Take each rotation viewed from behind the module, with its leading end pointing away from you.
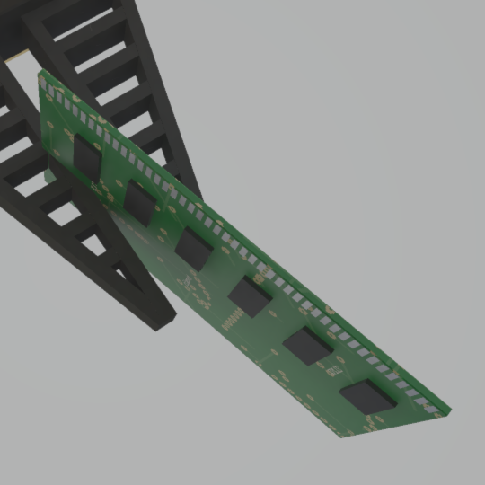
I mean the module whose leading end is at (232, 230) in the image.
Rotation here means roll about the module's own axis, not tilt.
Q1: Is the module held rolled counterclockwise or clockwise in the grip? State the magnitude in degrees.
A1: 15 degrees clockwise

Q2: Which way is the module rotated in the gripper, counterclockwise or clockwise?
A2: Clockwise
